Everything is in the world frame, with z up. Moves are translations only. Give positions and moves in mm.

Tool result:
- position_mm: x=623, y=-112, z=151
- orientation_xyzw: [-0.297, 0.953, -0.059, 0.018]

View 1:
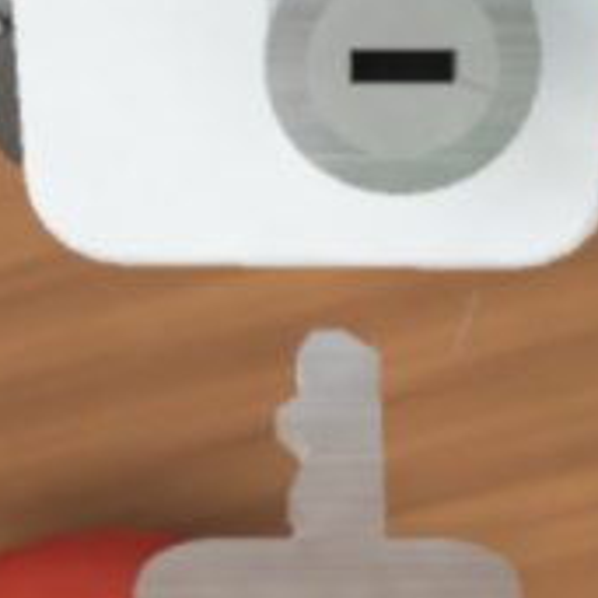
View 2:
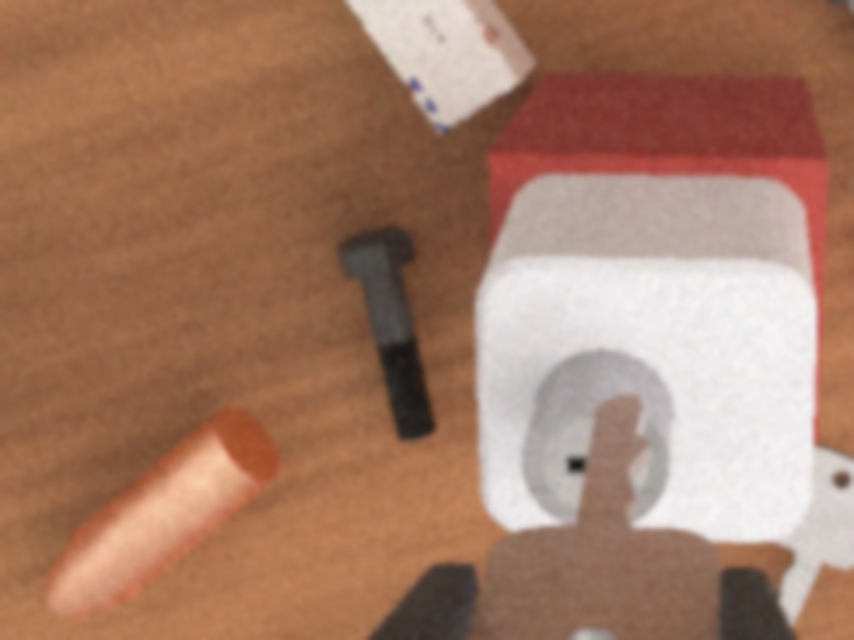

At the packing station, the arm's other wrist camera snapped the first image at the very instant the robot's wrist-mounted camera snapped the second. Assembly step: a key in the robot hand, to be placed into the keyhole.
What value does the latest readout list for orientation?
[-0.297, 0.953, -0.059, 0.018]
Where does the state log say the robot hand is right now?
x=623, y=-112, z=151
